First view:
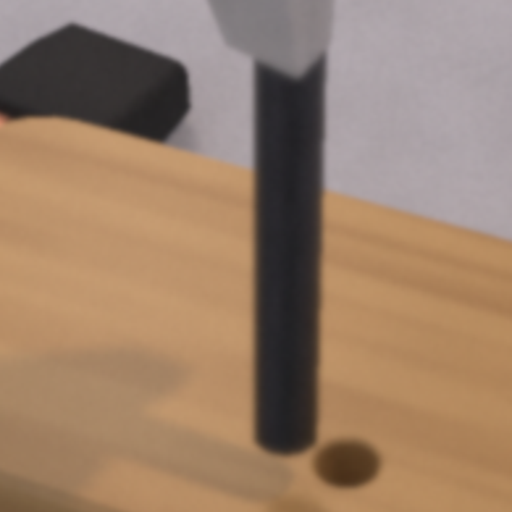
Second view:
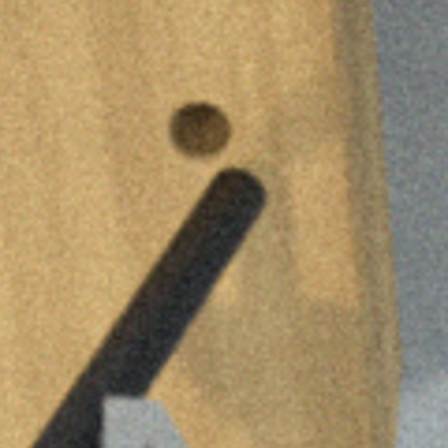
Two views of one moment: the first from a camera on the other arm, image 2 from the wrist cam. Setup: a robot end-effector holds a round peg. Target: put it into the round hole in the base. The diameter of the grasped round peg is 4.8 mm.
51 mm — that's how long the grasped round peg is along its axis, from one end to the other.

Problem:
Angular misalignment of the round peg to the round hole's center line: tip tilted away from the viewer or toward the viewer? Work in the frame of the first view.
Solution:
Toward
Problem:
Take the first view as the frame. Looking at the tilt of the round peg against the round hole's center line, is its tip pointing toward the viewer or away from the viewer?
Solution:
Toward
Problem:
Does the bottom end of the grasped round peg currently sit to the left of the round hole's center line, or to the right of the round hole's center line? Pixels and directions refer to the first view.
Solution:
Left
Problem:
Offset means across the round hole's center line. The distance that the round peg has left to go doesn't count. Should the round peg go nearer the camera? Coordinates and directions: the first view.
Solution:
No
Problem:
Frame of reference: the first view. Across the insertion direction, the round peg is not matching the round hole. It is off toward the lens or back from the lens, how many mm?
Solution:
Toward the lens, 1.6 mm.
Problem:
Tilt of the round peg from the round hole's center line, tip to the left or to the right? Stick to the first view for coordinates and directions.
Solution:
Left
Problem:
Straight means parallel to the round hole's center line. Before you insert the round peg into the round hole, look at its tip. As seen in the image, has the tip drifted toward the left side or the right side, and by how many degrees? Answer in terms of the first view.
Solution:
The left side, 2 degrees
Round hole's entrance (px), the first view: (346, 462)
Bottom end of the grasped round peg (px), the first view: (285, 444)
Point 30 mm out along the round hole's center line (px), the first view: (347, 129)
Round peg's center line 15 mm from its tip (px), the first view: (287, 254)
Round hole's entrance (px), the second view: (200, 131)
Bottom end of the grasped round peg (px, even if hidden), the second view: (241, 188)
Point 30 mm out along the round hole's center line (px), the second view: (144, 334)
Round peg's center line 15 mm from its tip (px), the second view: (168, 300)
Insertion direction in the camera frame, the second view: [0.18, -0.44, 0.88]
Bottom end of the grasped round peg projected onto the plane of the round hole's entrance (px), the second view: (246, 167)
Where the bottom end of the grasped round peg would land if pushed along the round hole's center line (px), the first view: (286, 477)
